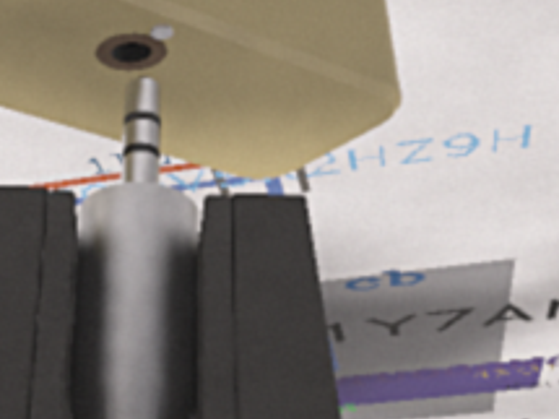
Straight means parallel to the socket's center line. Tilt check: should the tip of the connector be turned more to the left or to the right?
left
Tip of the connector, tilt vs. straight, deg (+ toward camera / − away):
-7°
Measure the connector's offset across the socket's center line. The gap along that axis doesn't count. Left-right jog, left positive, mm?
1.0 mm
